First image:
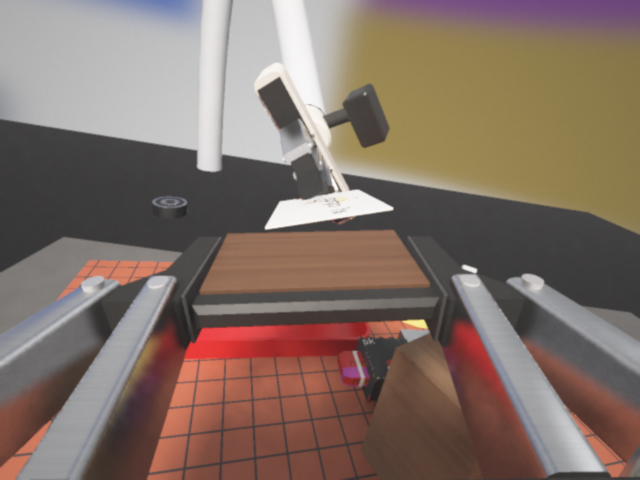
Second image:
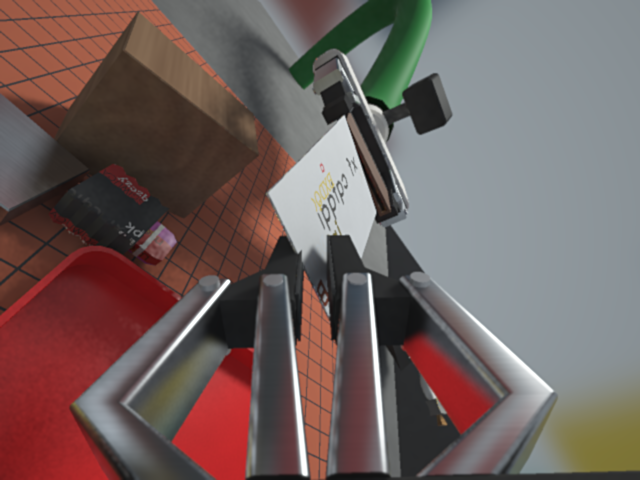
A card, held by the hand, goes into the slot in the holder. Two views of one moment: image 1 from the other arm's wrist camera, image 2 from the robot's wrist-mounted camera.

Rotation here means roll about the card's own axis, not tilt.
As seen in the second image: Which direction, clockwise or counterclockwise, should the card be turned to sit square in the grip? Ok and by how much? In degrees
22° clockwise

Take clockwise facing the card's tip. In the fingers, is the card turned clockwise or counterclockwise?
clockwise
